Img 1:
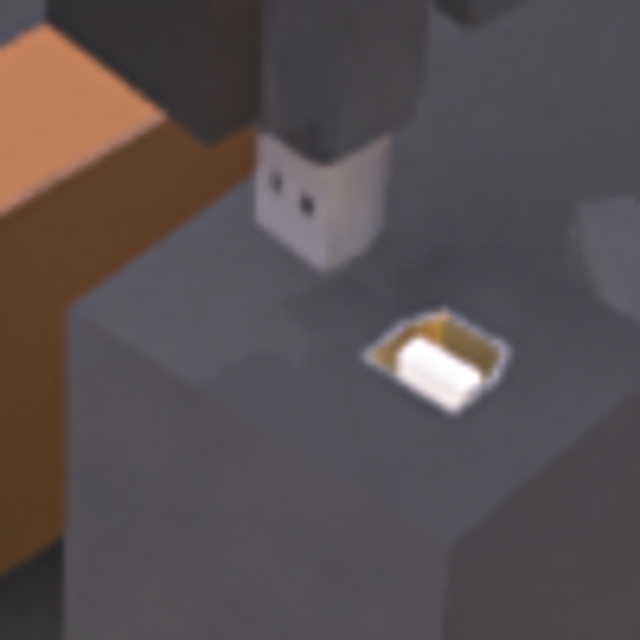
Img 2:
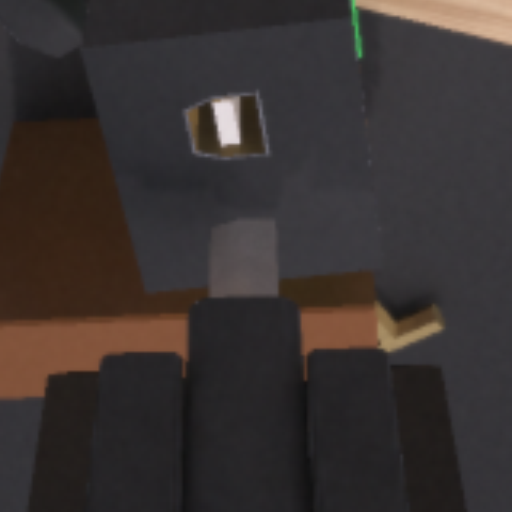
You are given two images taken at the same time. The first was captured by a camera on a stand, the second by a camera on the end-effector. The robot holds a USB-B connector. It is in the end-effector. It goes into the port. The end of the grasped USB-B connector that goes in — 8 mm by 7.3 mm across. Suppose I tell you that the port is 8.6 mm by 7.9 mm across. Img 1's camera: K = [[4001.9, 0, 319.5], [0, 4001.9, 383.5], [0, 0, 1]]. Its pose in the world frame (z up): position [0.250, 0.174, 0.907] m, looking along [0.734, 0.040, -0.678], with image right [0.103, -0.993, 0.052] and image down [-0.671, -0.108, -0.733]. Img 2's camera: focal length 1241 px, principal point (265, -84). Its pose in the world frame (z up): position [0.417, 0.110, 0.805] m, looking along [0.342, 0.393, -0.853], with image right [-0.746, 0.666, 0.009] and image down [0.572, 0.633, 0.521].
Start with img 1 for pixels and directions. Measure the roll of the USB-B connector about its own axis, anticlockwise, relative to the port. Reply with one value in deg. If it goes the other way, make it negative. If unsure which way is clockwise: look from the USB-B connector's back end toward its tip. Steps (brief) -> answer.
Across its tip, its midline runs from (289, 249) to (358, 210)
Matched to the port, that would run from (294, 252) to (354, 207)
So it's rolled about 8° clockwise
Final answer: -8
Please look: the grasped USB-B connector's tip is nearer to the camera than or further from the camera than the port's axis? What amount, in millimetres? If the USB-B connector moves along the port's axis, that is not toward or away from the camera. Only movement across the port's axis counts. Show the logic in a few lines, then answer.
Img 1: tip at (324, 229), port at (442, 357)
Img 2: tip at (243, 243), port at (226, 127)
Let g be the gap along the axis, d the offset away from img 1's camera, and s the offset to the right in img 1
s ≈ -10.0 mm
In img 1 it looks 9.0 mm out along the axis: 0.74 g + 0.67 d + 0.01 s = 9.0
In img 2 it looks 2.3 mm across the axis (right is positive): -0.69 d - 0.72 s = 2.3
Solving: g = 5.9 mm, d = 7.1 mm
Final answer: further, 7.1 mm
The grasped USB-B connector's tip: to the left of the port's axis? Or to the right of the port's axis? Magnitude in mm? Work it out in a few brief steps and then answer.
Tip at (324, 229), port at (442, 357)
Gap along the axis ≈ 6.0 mm
Pushed straight in, it lands at (320, 287)
Its miss has a component of 127.4 px to the left
Scale that way ≈ 12.75 px/mm
Offset = 127.4 / 12.75 = 10.0 mm
Final answer: left, 10.0 mm
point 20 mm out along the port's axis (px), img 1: (461, 158)
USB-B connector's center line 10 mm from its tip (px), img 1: (329, 131)
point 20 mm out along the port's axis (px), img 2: (222, 262)
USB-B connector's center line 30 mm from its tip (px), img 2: (246, 483)
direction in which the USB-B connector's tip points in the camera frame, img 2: [-0.03, -0.52, 0.85]
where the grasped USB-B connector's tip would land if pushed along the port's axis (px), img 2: (243, 206)
